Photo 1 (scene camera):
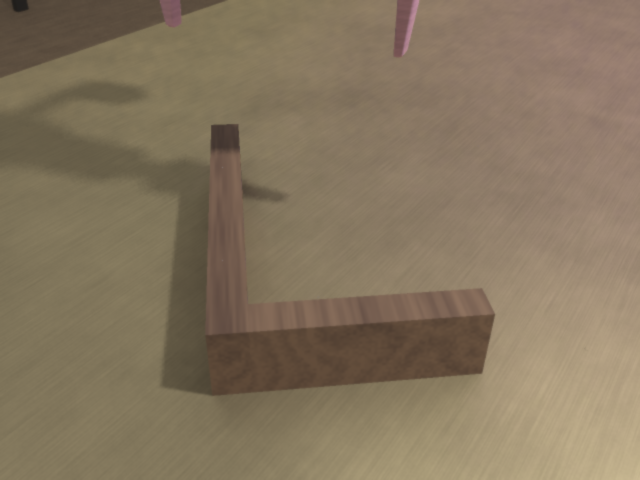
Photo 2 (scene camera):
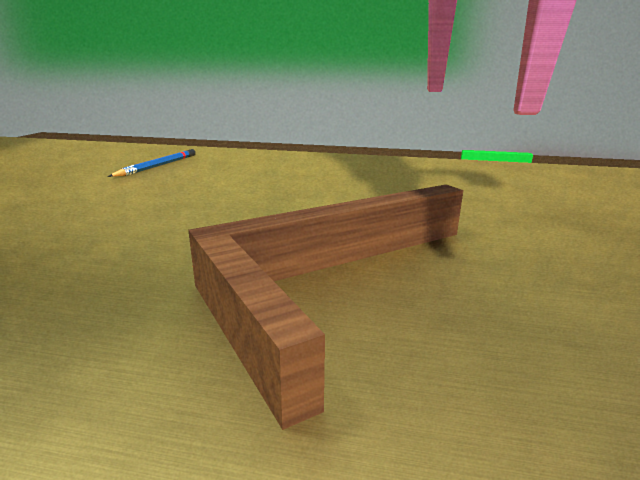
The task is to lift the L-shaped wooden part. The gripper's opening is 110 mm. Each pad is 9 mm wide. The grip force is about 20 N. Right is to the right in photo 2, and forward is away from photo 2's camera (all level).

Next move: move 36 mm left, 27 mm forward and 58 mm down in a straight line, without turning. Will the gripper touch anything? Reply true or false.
false
